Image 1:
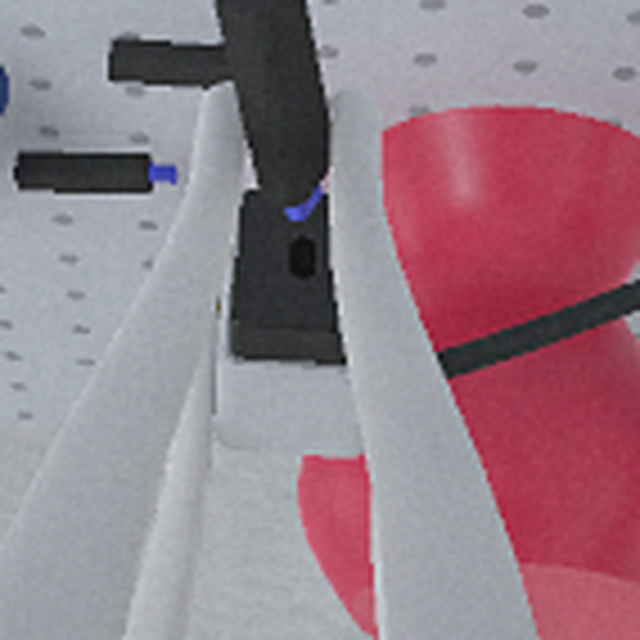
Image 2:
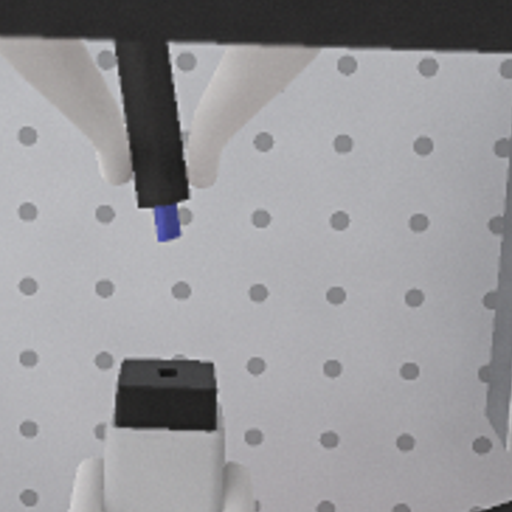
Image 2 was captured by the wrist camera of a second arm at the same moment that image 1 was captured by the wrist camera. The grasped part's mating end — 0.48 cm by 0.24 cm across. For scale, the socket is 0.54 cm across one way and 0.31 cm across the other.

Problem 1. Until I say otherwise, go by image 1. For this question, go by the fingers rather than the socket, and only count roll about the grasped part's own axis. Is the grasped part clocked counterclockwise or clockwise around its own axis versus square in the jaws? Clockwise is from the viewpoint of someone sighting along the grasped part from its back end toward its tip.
clockwise
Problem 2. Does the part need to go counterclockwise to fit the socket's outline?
Yes
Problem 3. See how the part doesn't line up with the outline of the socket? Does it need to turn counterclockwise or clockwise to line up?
counterclockwise
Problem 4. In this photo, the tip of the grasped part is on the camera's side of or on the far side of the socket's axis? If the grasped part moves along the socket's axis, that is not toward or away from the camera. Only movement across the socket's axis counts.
camera's side
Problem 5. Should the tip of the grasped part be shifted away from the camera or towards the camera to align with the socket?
away
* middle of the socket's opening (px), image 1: (303, 256)
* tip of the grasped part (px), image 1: (305, 203)
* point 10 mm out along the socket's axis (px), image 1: (306, 203)
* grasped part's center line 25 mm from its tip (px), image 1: (270, 43)
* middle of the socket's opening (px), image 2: (167, 372)
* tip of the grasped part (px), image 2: (169, 238)
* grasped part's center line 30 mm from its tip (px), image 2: (142, 51)
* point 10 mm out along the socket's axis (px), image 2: (169, 312)
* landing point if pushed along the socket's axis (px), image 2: (164, 388)
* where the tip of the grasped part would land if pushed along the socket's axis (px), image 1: (296, 335)
